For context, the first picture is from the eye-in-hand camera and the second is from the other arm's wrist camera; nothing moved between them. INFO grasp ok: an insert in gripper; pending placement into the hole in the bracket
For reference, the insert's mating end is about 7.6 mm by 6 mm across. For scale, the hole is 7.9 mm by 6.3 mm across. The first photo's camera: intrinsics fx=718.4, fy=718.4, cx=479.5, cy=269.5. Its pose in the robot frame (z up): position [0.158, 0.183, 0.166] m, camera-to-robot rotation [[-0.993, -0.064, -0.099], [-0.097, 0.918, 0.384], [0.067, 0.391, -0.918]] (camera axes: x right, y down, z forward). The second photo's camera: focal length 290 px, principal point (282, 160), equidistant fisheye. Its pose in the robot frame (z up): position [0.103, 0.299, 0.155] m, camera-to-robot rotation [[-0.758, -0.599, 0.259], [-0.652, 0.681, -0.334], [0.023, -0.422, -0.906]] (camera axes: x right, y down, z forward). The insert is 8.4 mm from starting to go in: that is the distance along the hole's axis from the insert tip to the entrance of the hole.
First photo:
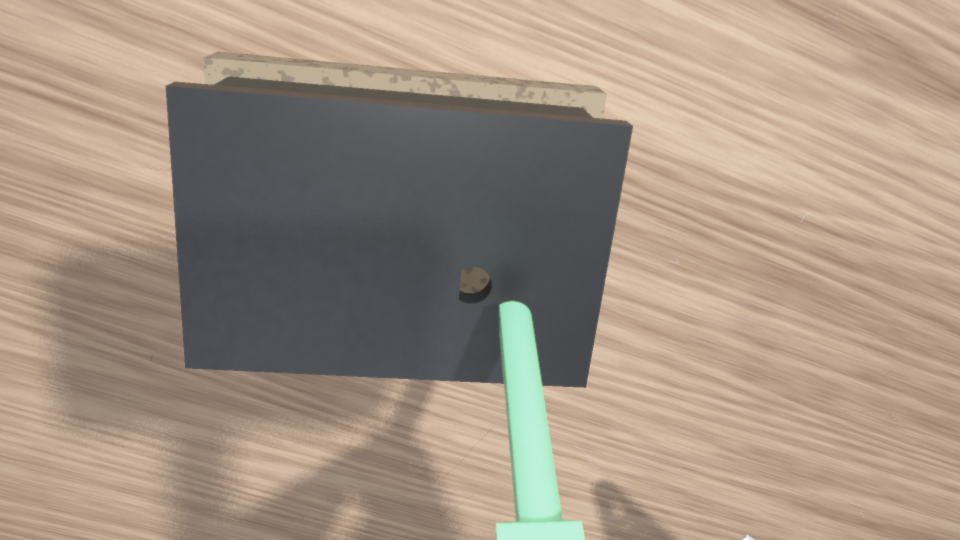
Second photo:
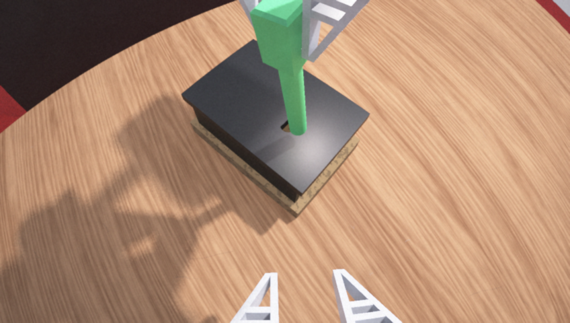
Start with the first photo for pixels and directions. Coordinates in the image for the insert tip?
(511, 318)
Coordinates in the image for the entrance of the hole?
(471, 285)
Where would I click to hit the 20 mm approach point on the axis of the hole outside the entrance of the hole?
(478, 334)
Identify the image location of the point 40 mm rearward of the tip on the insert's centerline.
(530, 489)
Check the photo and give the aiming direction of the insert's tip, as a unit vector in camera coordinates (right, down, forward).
[-0.03, -0.54, 0.84]
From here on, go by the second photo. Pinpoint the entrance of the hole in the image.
(288, 125)
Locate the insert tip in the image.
(298, 127)
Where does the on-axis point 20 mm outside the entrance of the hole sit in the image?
(290, 99)
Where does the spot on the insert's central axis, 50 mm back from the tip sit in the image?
(288, 56)
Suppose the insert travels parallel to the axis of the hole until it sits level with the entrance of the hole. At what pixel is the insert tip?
(296, 137)
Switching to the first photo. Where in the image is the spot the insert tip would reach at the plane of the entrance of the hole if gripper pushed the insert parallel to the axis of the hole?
(506, 298)
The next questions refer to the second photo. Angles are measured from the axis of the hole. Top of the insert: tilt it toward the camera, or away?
Away
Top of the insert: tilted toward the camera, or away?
Toward
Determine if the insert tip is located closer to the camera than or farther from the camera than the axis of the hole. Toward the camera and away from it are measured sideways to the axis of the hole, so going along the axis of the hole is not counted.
closer
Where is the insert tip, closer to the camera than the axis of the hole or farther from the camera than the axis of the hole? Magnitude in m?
closer, 0.0060 m
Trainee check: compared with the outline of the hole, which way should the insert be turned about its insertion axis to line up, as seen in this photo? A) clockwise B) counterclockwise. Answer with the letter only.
A
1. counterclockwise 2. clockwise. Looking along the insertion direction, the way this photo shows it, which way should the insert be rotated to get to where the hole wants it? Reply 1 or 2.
2
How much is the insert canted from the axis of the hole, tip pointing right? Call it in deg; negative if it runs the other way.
6
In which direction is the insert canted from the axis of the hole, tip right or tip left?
right
